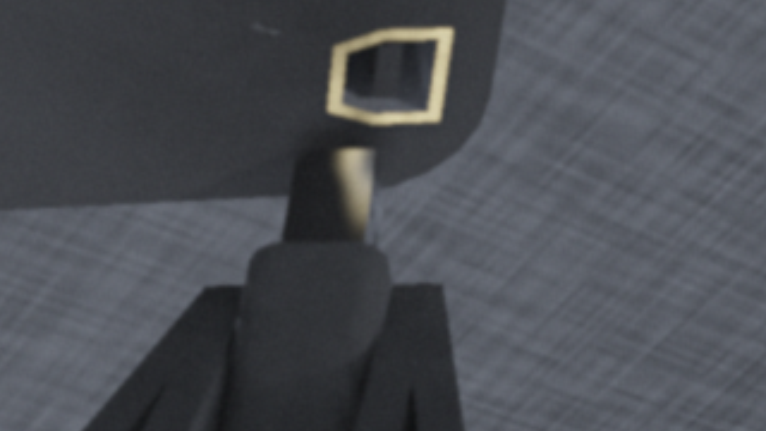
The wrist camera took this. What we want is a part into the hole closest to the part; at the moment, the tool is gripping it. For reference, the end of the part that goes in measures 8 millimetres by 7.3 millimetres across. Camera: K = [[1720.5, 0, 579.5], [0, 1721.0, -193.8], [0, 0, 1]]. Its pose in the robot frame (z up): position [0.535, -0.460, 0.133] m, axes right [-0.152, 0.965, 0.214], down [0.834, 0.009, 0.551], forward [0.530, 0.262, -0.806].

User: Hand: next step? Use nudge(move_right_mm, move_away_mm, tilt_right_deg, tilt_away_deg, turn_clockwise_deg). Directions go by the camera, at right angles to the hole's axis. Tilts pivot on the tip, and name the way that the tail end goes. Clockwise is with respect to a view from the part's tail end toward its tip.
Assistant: nudge(5.7, -9.5, 12, 1, 10)

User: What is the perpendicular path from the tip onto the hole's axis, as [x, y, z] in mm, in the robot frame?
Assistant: [-10.5, 3.7, 0.0]

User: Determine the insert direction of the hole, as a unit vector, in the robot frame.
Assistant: [0.00, 0.00, -1.00]

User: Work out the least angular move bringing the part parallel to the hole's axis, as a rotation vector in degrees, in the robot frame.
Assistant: [-12, -2, 0]

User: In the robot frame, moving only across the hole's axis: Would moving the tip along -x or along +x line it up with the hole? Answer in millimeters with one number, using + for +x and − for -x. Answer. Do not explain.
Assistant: -10.5

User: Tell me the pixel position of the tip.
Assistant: (339, 179)

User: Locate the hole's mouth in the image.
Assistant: (388, 77)

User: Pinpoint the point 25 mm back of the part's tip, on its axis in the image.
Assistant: (303, 415)

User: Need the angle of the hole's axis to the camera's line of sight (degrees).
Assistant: 43°

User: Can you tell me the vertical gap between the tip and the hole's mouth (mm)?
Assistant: 1.8 mm

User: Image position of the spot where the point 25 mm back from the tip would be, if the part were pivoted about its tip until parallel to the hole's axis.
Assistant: (371, 410)

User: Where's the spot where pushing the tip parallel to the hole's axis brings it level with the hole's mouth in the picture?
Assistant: (337, 165)

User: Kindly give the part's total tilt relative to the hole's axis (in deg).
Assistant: 12°
